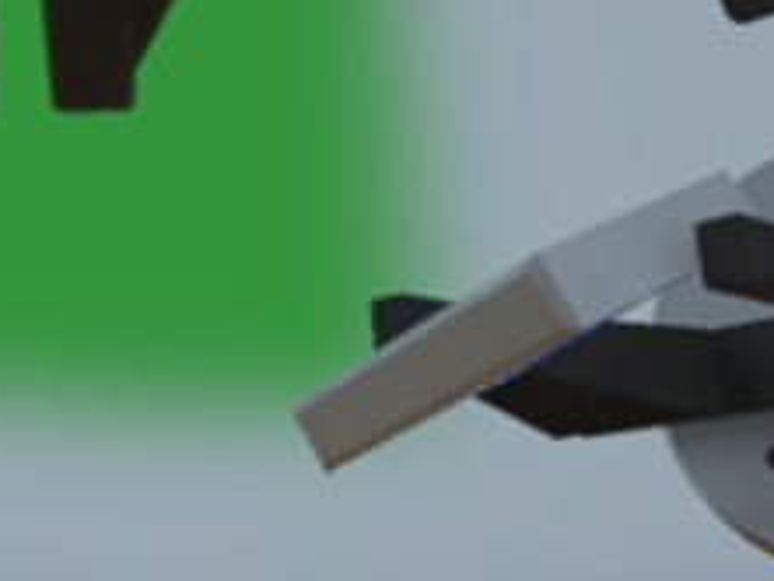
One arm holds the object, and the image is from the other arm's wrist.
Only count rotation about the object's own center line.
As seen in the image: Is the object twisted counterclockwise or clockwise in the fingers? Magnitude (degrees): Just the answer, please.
counterclockwise, 16°
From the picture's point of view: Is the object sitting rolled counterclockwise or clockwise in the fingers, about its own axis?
counterclockwise
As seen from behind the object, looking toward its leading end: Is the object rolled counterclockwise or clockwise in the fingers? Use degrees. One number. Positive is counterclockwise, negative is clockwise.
-16
